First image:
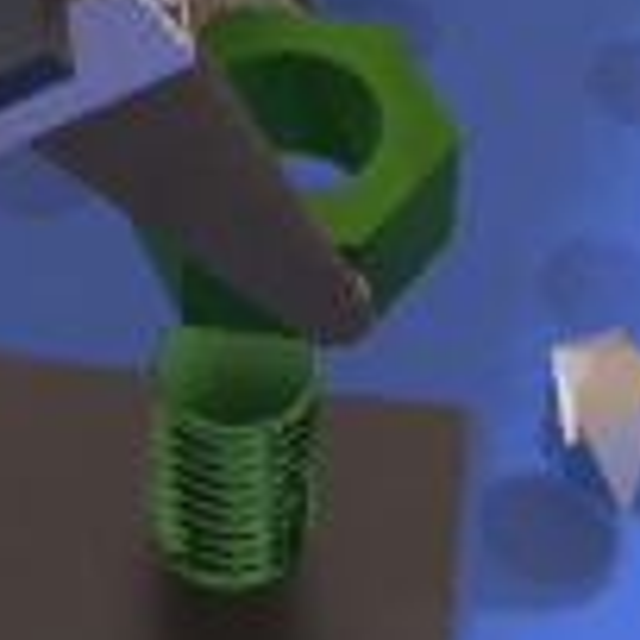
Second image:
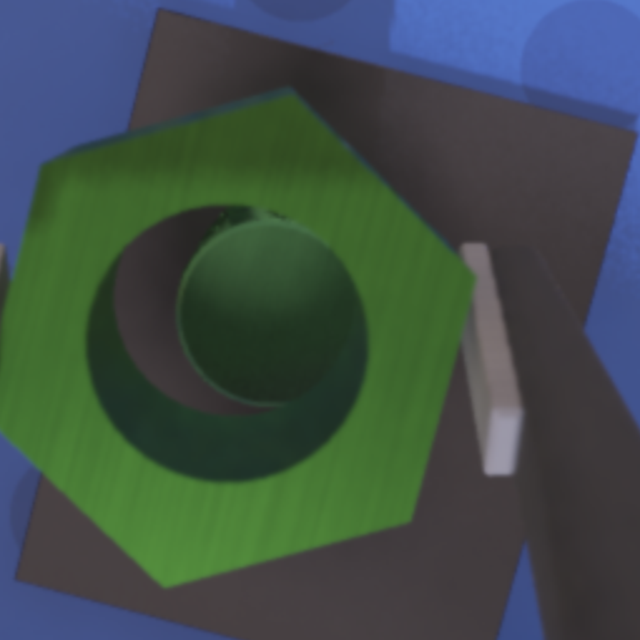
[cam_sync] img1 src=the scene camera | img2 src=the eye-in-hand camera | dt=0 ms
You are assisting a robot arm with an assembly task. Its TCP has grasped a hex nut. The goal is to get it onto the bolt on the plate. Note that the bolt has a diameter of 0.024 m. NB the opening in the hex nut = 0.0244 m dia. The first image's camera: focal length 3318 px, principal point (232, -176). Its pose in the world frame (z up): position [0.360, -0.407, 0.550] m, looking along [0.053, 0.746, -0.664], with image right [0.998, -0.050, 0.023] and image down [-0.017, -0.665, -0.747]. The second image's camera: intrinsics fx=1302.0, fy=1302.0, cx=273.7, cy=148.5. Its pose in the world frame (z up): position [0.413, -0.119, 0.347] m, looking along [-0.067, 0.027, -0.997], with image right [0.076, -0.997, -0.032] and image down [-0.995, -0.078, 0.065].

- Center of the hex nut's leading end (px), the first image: (285, 222)
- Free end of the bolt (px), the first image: (235, 363)
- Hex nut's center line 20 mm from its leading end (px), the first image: (289, 123)
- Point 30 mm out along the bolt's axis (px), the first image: (240, 217)
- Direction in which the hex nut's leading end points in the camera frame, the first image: [-0.01, 0.72, 0.69]
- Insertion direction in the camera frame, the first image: [-0.02, 0.75, 0.66]
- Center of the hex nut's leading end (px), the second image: (234, 298)
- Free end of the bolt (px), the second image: (270, 314)
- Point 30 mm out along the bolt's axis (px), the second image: (259, 373)
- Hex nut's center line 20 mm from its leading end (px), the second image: (227, 343)
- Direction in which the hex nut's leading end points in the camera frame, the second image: [0.00, -0.08, 1.00]
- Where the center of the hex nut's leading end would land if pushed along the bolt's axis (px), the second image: (247, 260)
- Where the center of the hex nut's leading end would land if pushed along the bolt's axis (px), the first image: (279, 344)

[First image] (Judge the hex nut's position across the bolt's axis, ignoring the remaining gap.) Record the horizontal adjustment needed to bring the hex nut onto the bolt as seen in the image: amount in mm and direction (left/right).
6.0 mm left

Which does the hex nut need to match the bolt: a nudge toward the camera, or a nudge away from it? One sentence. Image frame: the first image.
It needs a nudge toward the camera.

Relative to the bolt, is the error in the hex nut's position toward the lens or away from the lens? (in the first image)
Away from the lens

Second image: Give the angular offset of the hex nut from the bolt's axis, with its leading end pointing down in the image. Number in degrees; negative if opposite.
-1
